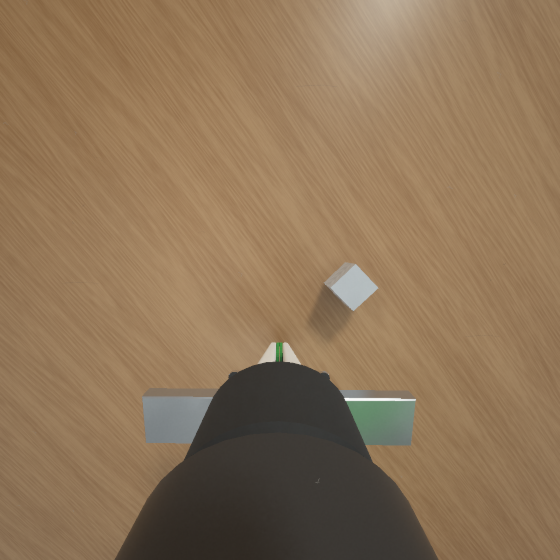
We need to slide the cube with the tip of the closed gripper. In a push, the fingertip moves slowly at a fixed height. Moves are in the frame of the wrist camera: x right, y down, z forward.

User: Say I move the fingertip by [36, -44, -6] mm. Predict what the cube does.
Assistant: It slides, and turns clockwise by about 35° (seen from above).
